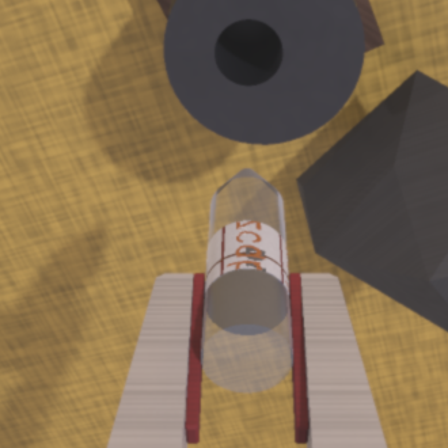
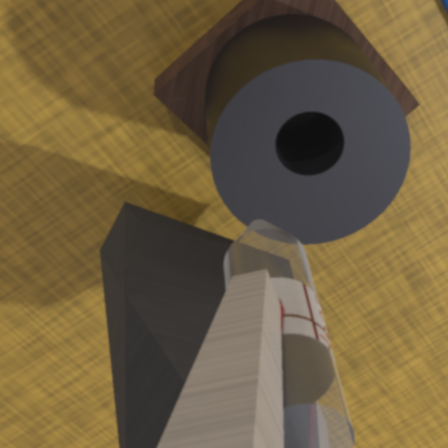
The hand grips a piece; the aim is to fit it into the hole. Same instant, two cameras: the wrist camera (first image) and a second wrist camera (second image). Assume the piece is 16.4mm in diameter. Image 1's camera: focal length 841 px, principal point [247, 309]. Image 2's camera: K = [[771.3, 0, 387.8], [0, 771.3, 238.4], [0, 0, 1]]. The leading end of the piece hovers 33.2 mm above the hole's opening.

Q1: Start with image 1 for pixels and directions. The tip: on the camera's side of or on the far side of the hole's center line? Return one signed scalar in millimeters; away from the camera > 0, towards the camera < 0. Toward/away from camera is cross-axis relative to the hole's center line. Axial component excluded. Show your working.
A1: Image 1: tip at [247, 175], hole at [248, 53]
Image 2: tip at [259, 227], hole at [310, 144]
Let g be the gap along the axis, d the offset away from image 1's camera, and s the offset to the right in image 1
s ≈ -0.4 mm
In image 1 it looks 27.6 mm out along the axis: 0.38 g + 0.93 d = 27.6
In image 2 it looks 13.1 mm out along the axis: 0.42 g - 0.03 d + 0.91 s = 13.1
Solving: g = 33.2 mm, d = 16.1 mm
Final answer: +16.1
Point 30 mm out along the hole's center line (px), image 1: [248, 105]
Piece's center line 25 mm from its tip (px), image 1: [247, 234]
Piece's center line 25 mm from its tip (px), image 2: [271, 293]
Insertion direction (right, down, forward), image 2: [-0.23, -0.50, 0.83]
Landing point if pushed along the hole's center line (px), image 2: [247, 162]
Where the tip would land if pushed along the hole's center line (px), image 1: [247, 112]
